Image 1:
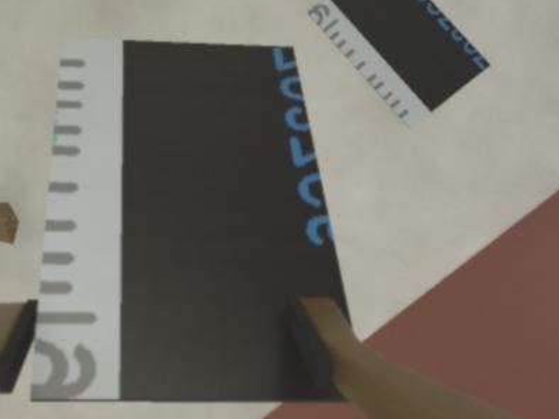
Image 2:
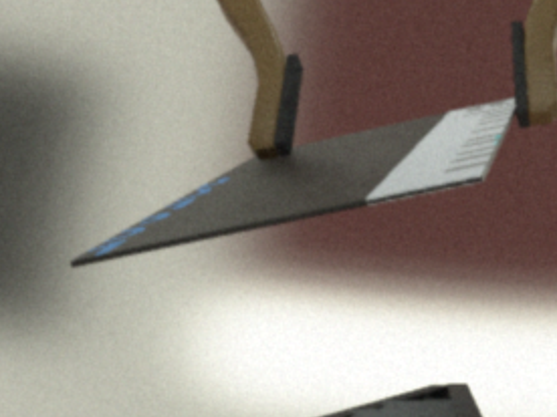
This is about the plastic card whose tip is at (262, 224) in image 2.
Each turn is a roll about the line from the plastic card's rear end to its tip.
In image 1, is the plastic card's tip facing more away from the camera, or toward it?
Away
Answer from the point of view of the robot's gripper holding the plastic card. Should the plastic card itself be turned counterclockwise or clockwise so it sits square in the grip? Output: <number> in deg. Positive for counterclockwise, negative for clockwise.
5
